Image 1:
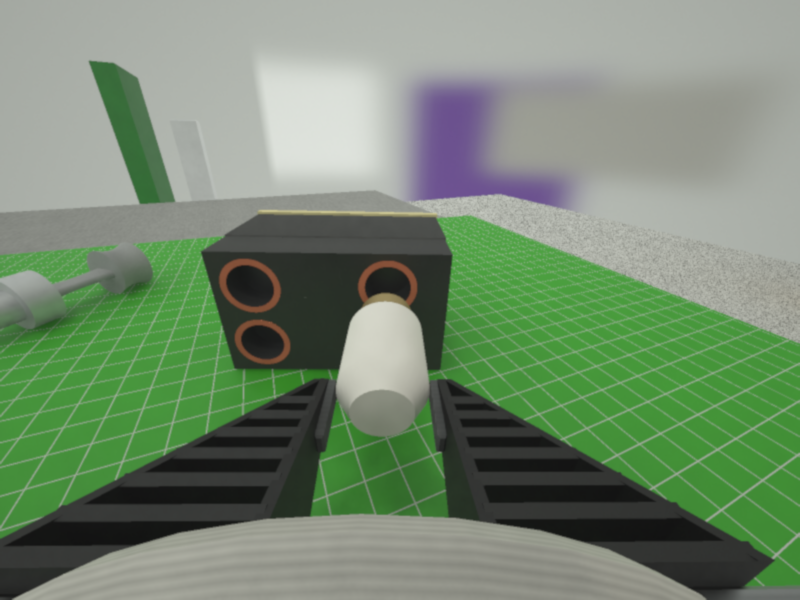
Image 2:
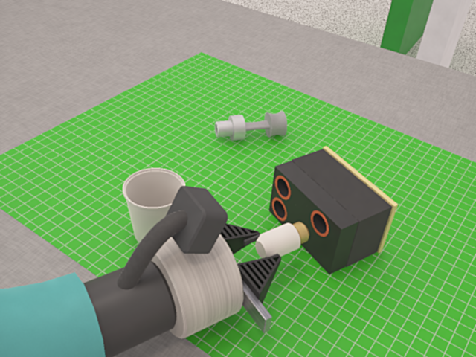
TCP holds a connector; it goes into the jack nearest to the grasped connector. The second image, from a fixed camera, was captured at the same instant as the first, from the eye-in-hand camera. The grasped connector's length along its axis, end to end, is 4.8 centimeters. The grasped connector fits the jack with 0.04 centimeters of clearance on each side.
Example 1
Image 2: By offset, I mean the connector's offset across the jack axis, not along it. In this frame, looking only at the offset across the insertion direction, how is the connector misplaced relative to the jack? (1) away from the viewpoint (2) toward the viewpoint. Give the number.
1
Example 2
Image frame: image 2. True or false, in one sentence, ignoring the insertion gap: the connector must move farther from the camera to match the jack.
False, it must not move farther from the camera.
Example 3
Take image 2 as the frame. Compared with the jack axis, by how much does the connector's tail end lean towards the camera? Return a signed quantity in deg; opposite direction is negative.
0
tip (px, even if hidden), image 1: [386, 312]
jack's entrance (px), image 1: [387, 288]
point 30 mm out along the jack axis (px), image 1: [386, 327]
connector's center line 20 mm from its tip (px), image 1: [384, 344]
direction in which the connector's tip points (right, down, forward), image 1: [-0.02, -0.47, 0.88]
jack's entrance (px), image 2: [319, 223]
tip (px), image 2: [304, 230]
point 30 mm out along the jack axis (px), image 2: [293, 234]
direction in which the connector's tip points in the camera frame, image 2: [0.84, -0.30, 0.45]
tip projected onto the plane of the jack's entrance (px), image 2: [319, 224]
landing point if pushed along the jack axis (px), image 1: [386, 291]
